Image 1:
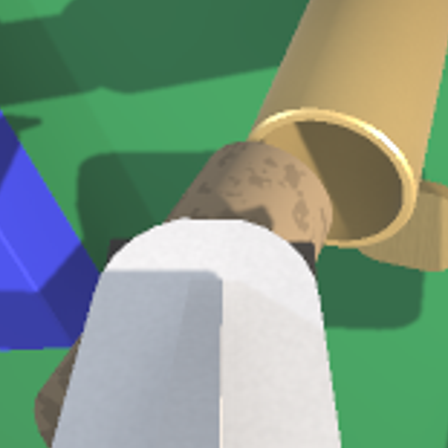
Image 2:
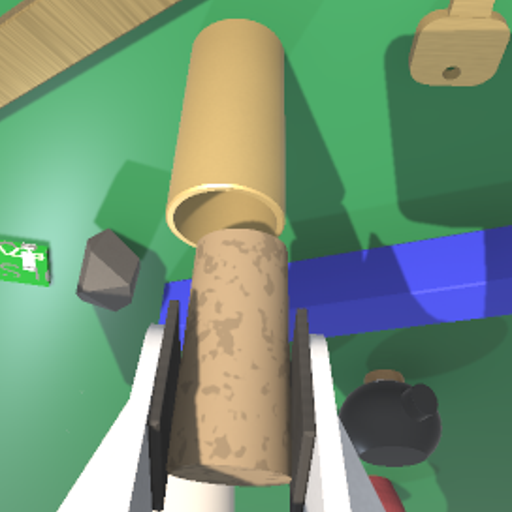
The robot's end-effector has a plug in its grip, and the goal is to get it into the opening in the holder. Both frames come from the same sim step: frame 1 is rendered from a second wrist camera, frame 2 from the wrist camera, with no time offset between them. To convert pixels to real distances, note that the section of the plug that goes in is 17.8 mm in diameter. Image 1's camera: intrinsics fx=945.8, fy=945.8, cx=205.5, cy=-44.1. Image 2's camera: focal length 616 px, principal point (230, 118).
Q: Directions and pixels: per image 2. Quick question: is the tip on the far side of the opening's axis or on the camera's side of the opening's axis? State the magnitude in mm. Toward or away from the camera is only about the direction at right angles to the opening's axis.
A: 7 mm to the far side
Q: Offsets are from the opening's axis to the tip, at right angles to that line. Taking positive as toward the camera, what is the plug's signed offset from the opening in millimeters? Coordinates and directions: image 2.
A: -7 mm
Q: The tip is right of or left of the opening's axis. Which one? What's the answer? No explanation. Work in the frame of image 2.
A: right
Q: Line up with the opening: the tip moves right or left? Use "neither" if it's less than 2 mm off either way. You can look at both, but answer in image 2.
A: left
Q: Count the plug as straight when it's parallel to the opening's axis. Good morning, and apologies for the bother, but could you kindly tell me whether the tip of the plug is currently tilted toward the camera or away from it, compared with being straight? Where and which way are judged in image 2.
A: Toward
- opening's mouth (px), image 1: (325, 182)
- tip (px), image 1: (267, 197)
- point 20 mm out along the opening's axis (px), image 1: (283, 312)
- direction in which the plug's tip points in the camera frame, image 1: [0.42, -0.45, 0.78]
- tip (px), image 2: (241, 250)
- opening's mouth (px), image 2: (224, 222)
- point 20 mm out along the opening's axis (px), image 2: (216, 329)
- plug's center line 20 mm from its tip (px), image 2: (235, 360)
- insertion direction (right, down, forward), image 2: [0.06, -0.71, 0.70]
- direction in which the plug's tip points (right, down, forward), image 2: [0.07, -0.78, 0.62]
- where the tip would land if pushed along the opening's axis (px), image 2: (242, 245)
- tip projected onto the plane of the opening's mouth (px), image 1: (269, 191)
